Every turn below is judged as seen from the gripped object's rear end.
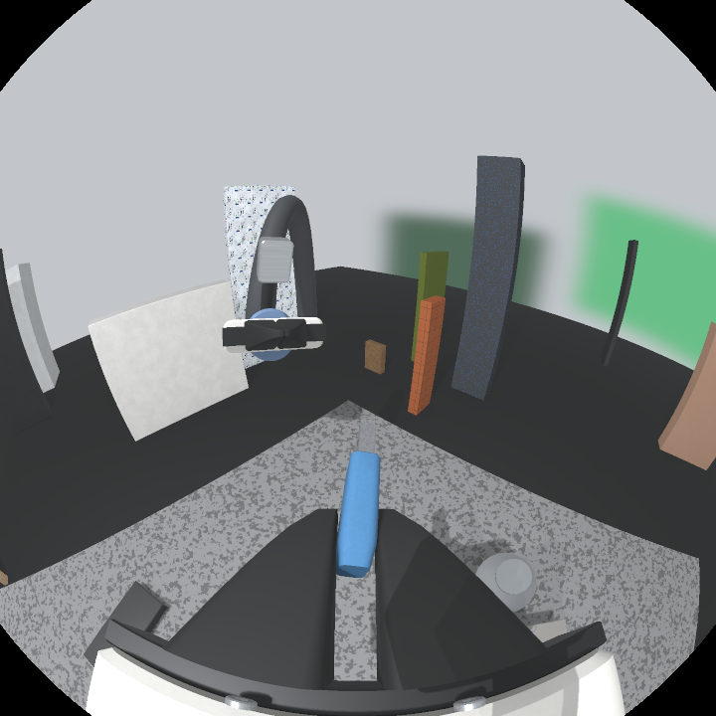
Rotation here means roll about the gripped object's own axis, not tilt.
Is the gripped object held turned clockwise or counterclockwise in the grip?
Clockwise
